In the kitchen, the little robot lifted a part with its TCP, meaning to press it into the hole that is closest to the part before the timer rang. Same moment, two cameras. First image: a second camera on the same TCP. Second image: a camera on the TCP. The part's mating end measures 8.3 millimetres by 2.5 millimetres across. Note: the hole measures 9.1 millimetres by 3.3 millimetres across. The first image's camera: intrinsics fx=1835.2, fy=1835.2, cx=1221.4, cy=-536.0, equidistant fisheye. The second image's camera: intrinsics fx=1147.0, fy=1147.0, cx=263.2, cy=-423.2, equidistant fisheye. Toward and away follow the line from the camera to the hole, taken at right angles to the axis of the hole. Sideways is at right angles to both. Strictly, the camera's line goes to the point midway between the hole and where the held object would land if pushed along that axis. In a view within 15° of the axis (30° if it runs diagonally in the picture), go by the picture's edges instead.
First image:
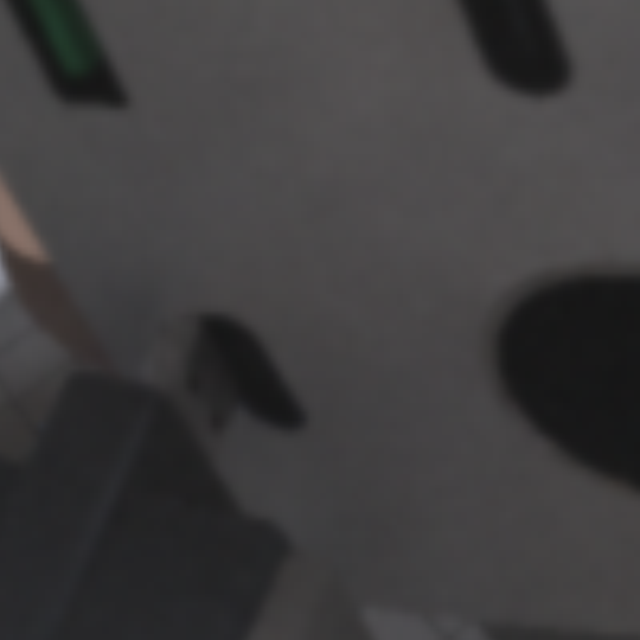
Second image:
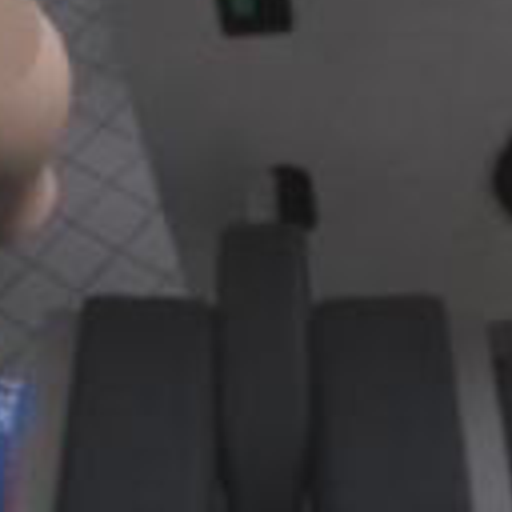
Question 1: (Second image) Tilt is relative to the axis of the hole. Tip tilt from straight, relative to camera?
4° toward the camera.

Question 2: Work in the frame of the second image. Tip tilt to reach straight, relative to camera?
4° away from the camera.

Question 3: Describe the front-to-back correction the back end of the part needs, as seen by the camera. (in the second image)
Leaning toward the camera

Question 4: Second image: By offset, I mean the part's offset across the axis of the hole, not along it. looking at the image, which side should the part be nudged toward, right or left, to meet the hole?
right

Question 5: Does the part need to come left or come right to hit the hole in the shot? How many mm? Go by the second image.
Right, 2.2 mm

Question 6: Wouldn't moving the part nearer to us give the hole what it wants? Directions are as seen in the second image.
No

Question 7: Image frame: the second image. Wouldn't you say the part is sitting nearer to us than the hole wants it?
Yes

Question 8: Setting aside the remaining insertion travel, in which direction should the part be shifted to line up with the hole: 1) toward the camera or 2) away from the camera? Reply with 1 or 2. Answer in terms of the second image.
2

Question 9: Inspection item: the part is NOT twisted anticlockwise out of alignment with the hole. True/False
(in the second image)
True

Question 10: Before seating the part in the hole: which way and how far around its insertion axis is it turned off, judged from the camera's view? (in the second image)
clockwise 7°

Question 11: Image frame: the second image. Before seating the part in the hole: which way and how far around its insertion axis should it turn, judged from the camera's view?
counterclockwise 7°
